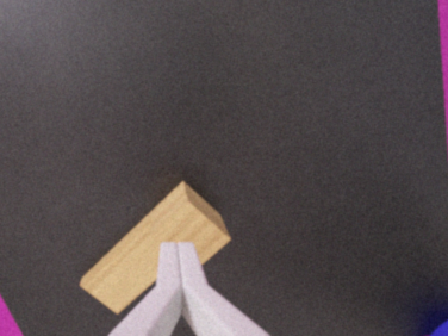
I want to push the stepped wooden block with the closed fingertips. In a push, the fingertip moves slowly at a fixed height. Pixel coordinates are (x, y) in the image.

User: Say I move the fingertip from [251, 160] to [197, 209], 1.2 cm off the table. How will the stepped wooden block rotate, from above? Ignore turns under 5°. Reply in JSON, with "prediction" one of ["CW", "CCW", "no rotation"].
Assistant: {"prediction": "no rotation"}
